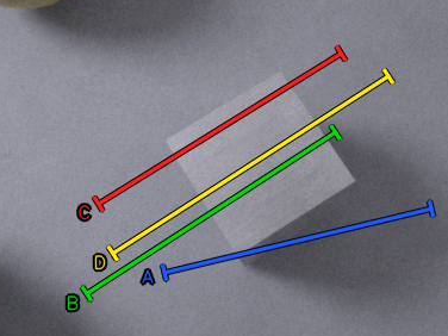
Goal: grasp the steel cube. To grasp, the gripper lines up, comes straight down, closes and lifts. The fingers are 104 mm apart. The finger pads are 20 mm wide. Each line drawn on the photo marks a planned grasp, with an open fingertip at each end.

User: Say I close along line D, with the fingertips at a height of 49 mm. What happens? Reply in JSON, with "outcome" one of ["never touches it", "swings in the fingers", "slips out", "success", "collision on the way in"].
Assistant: {"outcome": "never touches it"}
